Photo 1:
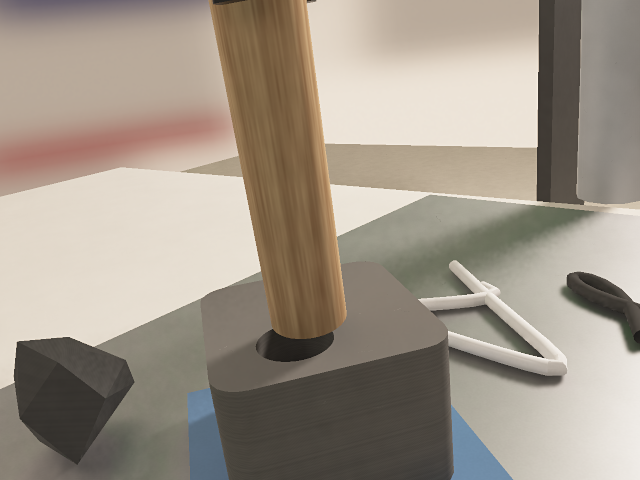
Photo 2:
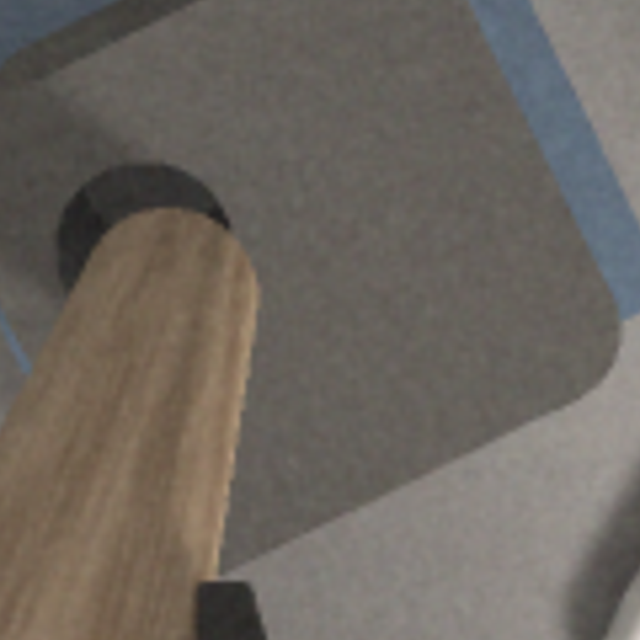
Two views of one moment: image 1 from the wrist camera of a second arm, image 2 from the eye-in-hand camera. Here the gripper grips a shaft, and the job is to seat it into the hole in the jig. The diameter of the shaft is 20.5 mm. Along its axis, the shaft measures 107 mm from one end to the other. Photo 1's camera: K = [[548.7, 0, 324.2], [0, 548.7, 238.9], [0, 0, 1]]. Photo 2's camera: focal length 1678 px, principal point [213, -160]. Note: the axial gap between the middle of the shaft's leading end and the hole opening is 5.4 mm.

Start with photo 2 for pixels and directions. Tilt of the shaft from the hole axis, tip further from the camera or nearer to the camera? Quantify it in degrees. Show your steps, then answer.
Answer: Tip at [169, 295]
50 mm back along its center line: [110, 474]
If it were straight, that would be at [161, 474]
The difference has a component of 4.2 px further from the camera
At about 11.49 px/mm, that's 4.2 / 11.49 = 0.4 mm
Its back end leans asin(0.4 / 50) = 0° that way
So: 0°
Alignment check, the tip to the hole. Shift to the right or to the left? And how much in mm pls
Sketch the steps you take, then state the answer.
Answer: Tip at [169, 295], hole at [144, 250]
Gap along the axis ≈ 5.4 mm
Pushed straight in, it lands at [170, 281]
Its miss has a component of 28.5 px to the right
Scale that way ≈ 8.42 px/mm
Offset = 28.5 / 8.42 = 3.4 mm
So: 3.4 mm left
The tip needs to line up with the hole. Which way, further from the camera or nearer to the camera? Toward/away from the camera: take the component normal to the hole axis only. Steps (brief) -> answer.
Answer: Photo 2: tip at [169, 295], hole at [144, 250]
Photo 1: tip at [308, 317], hole at [294, 340]
Let g be the gap along the axis, d the offset away from photo 2's camera, and s the offset to the right in photo 2
s ≈ 3.4 mm
In photo 2 it looks 4.8 mm out along the axis: 0.27 g + 0.96 d - 0.03 s = 4.8
In photo 1 it looks 5.6 mm out along the axis: 0.88 g - 0.19 d + 0.44 s = 5.6
Solving: g = 5.4 mm, d = 3.6 mm
So: Nearer
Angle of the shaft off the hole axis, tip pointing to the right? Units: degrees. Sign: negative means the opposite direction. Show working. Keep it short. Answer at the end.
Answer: Tip at [169, 295]
50 mm back along its center line: [110, 474]
If it were straight, that would be at [161, 474]
The difference has a component of 50.8 px to the left
At about 11.65 px/mm, that's 50.8 / 11.65 = 4.4 mm
Its back end leans asin(4.4 / 50) = 5° that way, so its tip points to the right
So: 5
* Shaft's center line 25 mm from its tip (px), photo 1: [295, 232]
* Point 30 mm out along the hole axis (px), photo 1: [279, 235]
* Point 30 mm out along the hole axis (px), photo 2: [135, 333]
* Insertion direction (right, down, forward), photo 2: [-0.01, -0.03, 1.00]
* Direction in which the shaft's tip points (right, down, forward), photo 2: [0.08, -0.04, 1.00]
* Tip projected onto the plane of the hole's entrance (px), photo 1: [311, 335]
